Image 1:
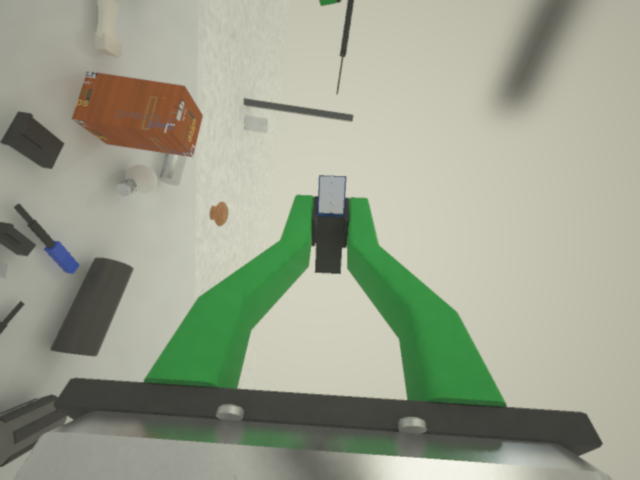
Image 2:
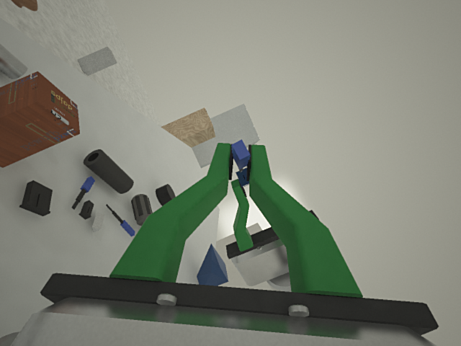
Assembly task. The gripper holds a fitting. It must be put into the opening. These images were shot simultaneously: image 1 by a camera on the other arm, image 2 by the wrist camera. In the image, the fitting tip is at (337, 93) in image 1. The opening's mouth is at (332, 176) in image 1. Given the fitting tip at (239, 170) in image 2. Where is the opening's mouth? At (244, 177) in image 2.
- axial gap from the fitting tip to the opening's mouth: 32 mm
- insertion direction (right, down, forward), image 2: [0.12, 0.06, 0.99]
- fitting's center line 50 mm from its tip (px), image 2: (240, 156)
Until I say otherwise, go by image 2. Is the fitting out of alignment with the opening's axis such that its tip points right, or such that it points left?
left
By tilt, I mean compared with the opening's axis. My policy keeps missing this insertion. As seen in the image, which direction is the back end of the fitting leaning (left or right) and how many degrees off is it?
Right, 4.6 degrees
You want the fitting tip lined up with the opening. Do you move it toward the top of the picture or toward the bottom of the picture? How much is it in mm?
down, 4 mm
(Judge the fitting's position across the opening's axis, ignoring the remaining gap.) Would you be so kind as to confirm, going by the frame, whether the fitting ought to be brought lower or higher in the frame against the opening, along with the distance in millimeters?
Lower, 4 mm
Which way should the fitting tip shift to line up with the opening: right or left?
right
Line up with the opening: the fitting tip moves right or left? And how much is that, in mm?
right, 1 mm
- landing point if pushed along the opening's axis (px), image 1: (332, 176)
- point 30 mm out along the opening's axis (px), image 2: (241, 175)
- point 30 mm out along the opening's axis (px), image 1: (336, 95)
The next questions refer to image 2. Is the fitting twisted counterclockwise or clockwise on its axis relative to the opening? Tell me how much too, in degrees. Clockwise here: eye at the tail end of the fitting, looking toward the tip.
Unclear from this view: probably between 13.0° clockwise and 36.0° counterclockwise. A closer look or another angle would help.
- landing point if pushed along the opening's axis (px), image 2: (242, 172)
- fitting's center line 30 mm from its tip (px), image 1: (349, 9)
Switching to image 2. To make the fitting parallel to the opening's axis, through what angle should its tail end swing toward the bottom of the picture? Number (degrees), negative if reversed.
+3.9
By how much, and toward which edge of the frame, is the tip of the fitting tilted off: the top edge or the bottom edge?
3.9° toward the bottom edge
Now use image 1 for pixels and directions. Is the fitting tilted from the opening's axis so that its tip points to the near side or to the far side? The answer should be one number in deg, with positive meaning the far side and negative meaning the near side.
-1.7
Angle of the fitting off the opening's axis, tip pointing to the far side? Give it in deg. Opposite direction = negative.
-1.7
